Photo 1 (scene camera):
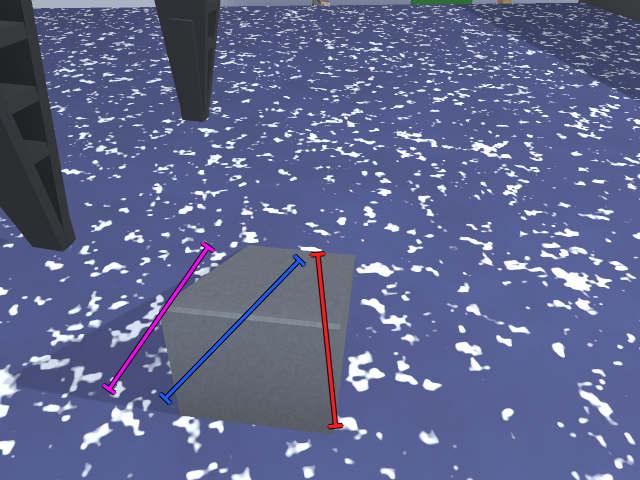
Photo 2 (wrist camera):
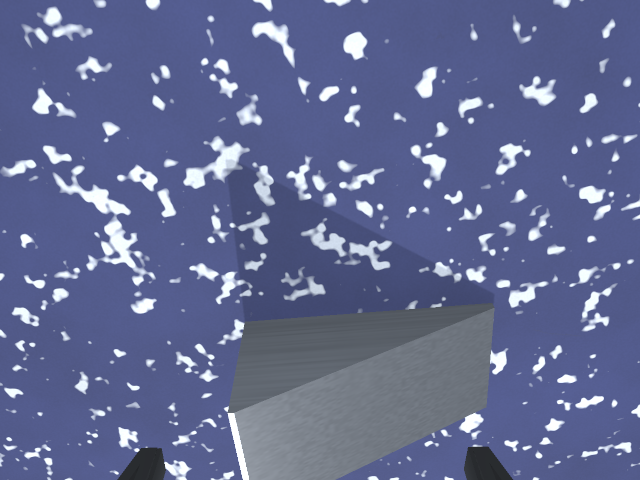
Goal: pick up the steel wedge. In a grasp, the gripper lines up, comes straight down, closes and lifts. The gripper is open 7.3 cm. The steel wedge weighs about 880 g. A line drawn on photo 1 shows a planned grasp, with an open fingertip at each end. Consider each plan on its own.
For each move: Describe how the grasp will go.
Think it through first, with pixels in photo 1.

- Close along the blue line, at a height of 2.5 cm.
Open fingertips: (165, 398) and (299, 260)
Way in: clear.
The fingers overlap it by 2.0 cm from their tips.
They meet a corner or a slope.
That's too steep for friction to hold.
Answer: It slips out of the fingers as they lift.

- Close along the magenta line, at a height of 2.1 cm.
Open fingertips: (109, 389) and (207, 247)
Way in: clear.
Between the pads: nothing. They close 0.6 cm to the side of it.
Answer: The fingers miss it, and close on air.
